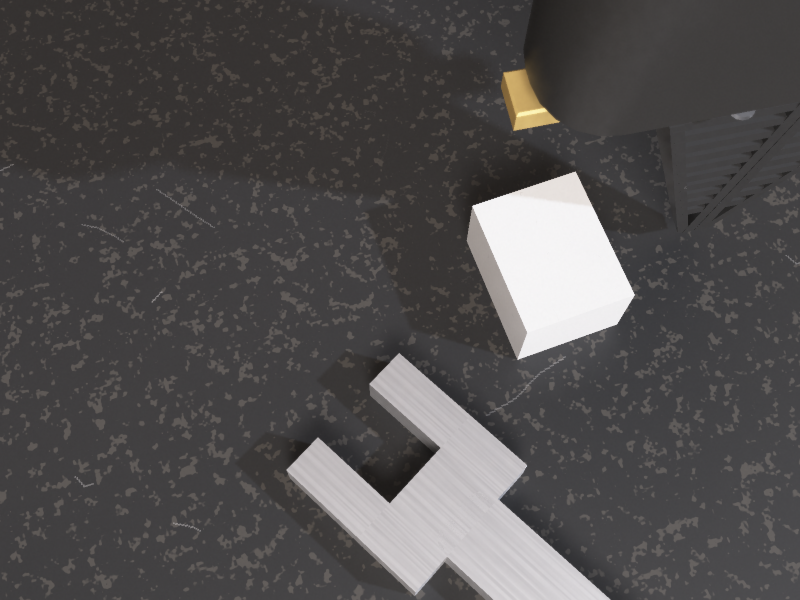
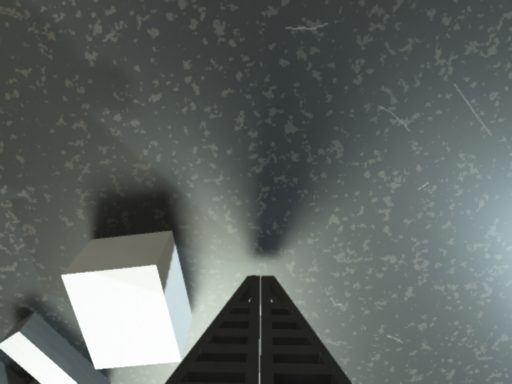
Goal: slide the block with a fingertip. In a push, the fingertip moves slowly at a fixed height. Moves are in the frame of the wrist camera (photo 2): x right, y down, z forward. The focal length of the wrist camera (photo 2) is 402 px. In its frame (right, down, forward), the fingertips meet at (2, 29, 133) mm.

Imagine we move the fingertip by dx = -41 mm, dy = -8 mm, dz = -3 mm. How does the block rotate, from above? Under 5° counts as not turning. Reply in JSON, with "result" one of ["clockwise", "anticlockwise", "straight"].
{"result": "anticlockwise"}
